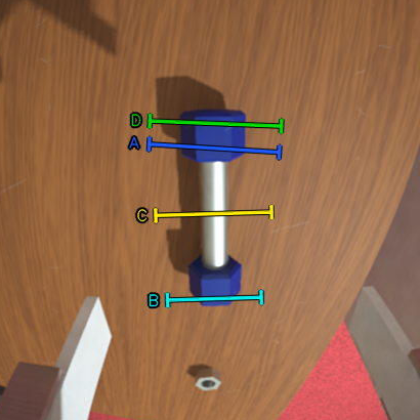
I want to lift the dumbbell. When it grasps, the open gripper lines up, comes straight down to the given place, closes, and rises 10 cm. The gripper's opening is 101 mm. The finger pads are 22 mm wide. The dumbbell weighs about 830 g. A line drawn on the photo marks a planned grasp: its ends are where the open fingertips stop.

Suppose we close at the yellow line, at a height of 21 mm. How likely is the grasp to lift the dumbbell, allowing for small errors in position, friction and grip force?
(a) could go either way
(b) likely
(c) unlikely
b
